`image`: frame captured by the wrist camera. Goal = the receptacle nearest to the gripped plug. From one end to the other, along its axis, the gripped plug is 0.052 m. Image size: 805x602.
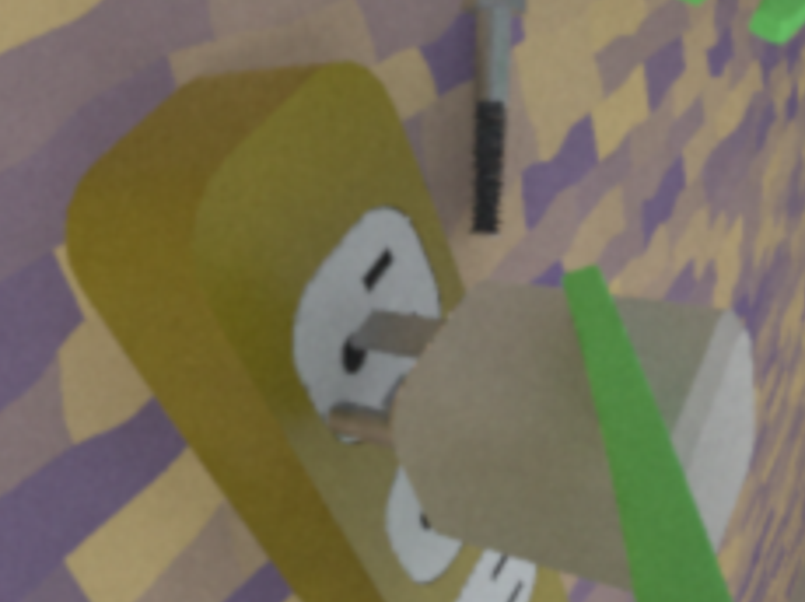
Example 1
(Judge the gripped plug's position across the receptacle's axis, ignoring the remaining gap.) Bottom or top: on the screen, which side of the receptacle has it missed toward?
bottom
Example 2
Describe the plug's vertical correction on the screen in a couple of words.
Move it up
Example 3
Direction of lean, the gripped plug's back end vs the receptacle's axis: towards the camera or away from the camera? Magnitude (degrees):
0°
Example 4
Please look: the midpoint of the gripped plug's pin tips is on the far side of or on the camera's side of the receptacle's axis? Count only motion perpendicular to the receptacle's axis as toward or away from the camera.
Camera's side
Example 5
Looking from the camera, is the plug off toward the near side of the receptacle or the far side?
Near side
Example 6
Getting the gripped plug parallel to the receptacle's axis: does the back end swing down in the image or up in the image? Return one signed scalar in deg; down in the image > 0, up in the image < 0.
0
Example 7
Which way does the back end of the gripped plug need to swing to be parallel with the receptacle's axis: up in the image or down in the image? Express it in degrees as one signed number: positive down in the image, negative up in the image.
0
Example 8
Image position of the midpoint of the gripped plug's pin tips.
(357, 385)
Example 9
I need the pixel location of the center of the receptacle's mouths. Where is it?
(375, 325)
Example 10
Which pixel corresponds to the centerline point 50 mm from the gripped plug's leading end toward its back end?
(707, 459)
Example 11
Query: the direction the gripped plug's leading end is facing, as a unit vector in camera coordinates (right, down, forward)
[-0.71, -0.14, 0.68]
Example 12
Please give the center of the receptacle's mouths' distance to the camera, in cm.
13.1 cm
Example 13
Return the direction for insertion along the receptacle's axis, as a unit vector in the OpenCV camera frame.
[-0.72, -0.14, 0.68]
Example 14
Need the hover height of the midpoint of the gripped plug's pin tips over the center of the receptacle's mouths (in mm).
3 mm
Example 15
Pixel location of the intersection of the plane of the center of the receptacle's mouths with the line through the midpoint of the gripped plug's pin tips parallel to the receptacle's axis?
(342, 382)
